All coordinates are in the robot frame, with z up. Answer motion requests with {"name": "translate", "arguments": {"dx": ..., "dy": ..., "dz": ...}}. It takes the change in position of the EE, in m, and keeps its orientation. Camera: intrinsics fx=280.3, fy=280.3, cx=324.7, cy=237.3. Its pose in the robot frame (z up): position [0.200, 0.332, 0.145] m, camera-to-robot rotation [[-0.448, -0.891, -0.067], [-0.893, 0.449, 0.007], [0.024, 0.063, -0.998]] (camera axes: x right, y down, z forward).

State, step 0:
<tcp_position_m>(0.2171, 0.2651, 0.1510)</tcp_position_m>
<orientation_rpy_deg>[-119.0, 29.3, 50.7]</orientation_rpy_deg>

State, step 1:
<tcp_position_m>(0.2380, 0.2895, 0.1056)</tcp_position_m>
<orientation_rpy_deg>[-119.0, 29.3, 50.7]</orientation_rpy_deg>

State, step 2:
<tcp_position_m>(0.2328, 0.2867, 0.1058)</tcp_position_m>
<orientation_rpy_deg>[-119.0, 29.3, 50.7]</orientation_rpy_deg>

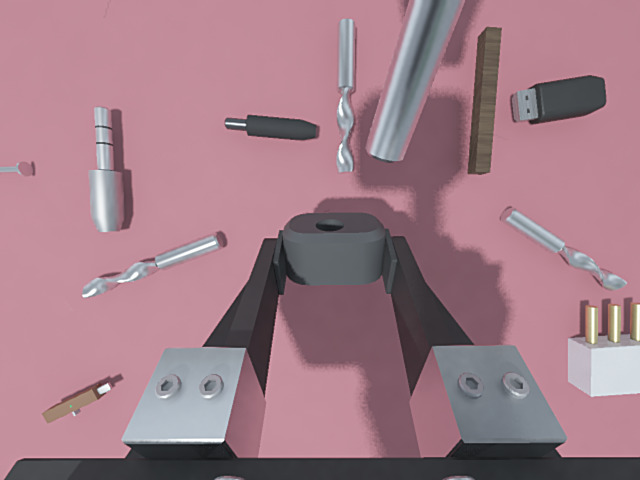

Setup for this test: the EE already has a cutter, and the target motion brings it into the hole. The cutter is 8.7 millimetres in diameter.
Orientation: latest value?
[-119.0, 29.3, 50.7]
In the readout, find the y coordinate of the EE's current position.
0.2867
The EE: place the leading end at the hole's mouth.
{"name": "translate", "arguments": {"dx": -0.0095, "dy": 0.0165, "dz": -0.0316}}
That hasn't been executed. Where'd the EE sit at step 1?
(0.2380, 0.2895, 0.1056)
